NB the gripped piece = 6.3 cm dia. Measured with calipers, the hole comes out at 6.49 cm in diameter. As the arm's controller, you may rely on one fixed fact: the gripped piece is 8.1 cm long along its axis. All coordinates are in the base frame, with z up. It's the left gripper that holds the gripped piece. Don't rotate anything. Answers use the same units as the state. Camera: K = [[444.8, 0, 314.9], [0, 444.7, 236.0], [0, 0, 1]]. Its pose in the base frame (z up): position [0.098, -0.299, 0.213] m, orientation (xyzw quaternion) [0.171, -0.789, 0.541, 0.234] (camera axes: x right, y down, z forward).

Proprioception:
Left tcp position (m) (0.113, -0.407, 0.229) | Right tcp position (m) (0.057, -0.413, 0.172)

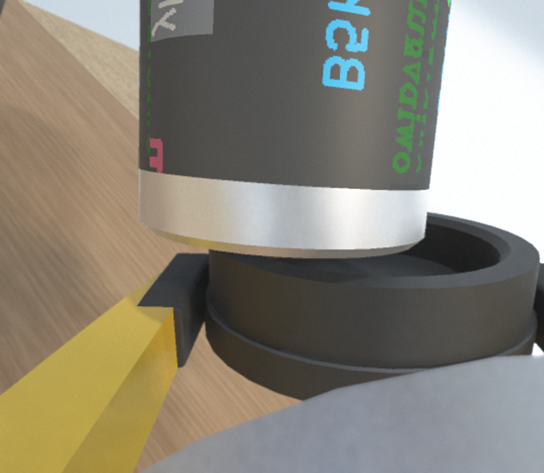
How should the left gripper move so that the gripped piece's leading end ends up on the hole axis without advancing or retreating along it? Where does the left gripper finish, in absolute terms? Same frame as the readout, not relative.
(0.095, -0.419, 0.239)
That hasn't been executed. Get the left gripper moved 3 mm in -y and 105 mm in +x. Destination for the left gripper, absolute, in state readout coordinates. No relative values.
(0.218, -0.410, 0.229)
